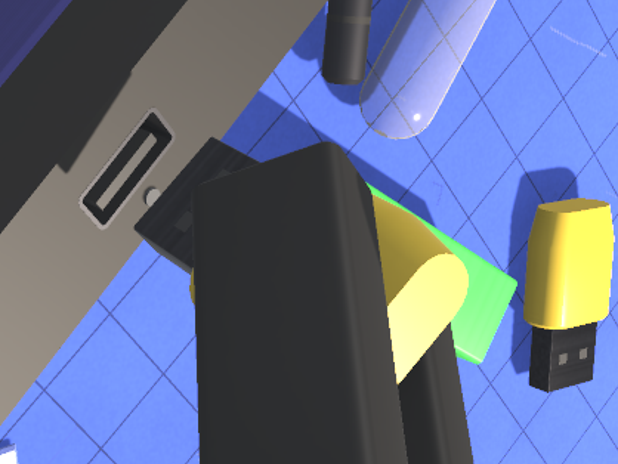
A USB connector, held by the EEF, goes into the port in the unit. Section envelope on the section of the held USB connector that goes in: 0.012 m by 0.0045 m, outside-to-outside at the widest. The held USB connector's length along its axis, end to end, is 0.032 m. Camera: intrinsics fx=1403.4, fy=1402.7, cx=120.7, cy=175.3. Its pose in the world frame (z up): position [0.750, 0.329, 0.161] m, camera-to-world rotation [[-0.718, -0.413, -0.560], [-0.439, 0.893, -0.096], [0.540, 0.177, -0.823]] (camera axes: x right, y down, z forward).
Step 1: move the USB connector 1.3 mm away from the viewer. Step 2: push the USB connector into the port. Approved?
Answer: Not yet. Tilt the USB connector's tail end 5° toward the top of the picture and 7° away from the viewer, pivoting on its leading end. Roll it 2° clockwise, as seen from its tail end. Then make that move, and slide it straight in.
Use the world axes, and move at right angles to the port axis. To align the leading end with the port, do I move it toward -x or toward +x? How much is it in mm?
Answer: -x, 1.2 mm
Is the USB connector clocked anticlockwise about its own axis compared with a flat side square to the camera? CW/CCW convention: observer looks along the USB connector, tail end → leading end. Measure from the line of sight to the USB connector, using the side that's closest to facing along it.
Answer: no
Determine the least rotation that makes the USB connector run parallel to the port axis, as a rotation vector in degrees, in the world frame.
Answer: [5, -7, 1]
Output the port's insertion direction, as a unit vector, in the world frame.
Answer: [0.18, -0.05, -0.98]
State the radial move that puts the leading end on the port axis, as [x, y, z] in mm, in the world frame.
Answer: [-1.2, -0.2, -0.2]
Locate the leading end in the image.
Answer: (183, 193)
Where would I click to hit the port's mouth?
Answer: (127, 168)
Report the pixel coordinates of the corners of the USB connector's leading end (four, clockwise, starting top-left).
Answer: (210, 134), (233, 161), (156, 252), (130, 226)
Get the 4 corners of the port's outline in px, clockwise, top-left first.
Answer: (152, 110), (173, 137), (103, 226), (80, 201)
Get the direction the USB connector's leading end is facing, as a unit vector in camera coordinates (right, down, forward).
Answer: [-0.52, -0.33, 0.79]
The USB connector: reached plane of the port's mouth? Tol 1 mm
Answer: no
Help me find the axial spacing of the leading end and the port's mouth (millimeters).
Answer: 9.8 mm
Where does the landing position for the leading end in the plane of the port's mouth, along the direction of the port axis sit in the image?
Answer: (119, 165)
